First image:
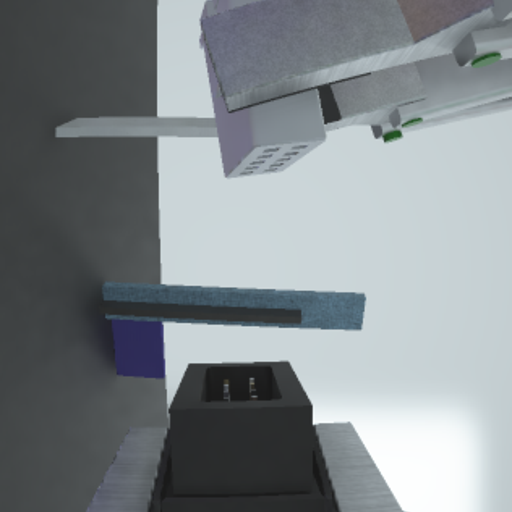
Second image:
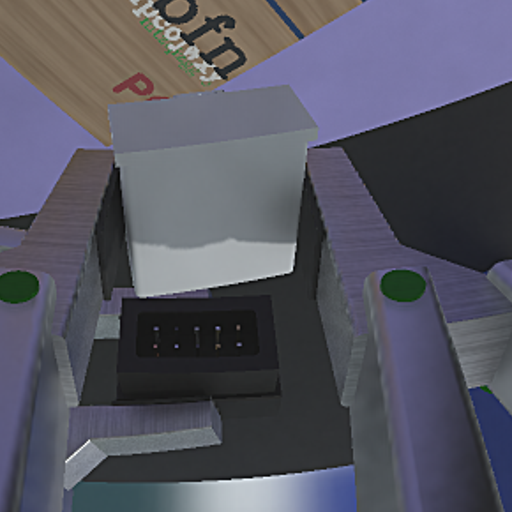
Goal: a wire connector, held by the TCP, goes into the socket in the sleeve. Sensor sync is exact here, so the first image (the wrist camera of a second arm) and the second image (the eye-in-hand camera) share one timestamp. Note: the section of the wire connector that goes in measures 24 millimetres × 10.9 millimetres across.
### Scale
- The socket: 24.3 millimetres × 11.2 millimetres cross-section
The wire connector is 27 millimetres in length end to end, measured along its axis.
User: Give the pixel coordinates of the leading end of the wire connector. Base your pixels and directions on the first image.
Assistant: (270, 161)

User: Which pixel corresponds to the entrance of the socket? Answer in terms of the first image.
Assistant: (239, 381)

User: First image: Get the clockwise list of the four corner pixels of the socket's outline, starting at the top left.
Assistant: (206, 366), (270, 365), (282, 399), (197, 401)

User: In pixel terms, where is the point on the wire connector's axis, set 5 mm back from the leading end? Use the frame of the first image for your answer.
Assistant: (265, 130)

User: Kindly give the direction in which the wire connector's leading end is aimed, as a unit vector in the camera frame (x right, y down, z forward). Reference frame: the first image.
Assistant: [0.16, 0.99, 0.01]

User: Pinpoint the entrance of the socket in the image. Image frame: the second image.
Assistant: (197, 333)

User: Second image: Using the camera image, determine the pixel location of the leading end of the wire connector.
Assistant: (209, 262)

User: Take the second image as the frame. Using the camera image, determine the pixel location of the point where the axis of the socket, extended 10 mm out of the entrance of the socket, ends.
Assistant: (196, 309)

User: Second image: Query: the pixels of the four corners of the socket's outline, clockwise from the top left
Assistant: (137, 311), (255, 309), (259, 355), (135, 357)

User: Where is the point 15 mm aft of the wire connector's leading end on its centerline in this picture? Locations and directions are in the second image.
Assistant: (209, 190)

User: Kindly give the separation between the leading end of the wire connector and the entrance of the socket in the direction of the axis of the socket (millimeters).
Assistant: 34.1

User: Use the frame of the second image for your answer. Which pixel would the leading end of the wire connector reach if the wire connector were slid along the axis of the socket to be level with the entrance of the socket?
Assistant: (209, 358)

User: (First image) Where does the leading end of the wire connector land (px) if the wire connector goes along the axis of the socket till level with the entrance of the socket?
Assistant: (275, 377)

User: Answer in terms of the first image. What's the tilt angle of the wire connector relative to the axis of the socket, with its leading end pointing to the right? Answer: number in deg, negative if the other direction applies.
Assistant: 8

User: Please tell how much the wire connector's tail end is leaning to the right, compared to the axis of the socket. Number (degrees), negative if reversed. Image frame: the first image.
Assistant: -8

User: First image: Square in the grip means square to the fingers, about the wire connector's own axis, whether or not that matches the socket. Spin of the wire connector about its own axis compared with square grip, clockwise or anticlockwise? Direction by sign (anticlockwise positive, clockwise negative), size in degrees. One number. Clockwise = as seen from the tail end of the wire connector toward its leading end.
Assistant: 13

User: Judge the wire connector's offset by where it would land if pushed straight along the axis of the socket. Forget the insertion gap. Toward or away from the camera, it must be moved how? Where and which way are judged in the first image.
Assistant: Toward the camera

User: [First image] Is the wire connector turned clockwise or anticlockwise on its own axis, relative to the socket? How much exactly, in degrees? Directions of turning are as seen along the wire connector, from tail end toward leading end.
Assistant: 11° anticlockwise

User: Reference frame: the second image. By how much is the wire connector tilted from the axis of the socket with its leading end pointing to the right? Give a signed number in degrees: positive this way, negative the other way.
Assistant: 0

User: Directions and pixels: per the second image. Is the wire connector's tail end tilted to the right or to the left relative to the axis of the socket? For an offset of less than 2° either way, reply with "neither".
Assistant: neither
